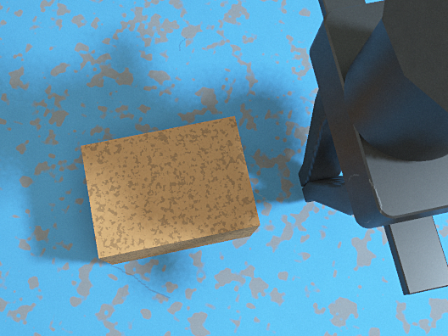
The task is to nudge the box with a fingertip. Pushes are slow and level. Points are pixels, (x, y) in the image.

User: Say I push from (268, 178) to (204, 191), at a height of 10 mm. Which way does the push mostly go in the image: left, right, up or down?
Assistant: left

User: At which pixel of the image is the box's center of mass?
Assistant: (170, 193)

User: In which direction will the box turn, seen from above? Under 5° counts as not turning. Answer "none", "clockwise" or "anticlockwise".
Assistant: none
